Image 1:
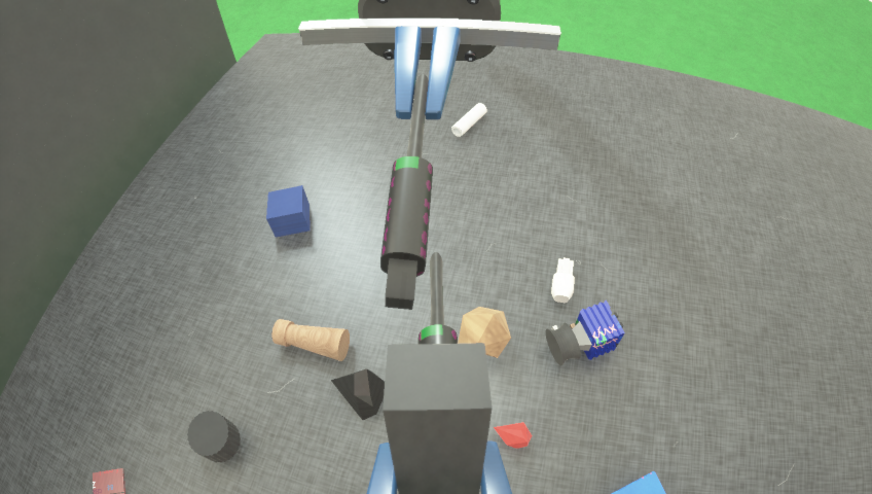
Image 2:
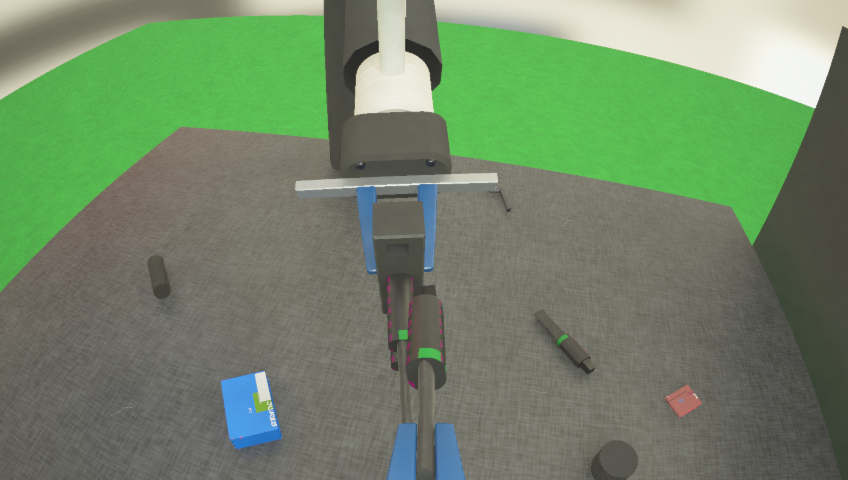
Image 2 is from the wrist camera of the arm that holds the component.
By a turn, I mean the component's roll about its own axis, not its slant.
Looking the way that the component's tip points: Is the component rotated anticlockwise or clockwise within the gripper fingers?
Anticlockwise
